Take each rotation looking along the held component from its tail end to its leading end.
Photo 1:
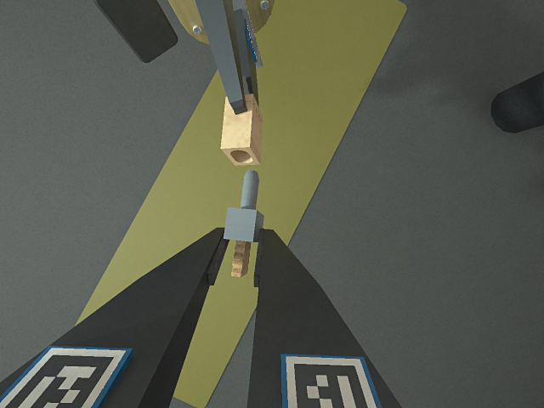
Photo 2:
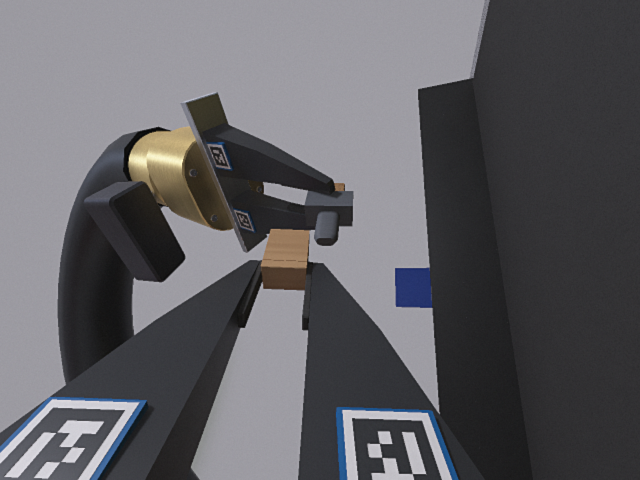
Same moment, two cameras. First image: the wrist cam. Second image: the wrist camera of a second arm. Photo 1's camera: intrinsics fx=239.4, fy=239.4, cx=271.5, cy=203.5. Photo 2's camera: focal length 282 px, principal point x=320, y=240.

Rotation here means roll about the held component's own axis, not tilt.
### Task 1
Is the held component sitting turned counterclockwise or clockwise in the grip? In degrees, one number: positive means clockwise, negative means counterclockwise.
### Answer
-6
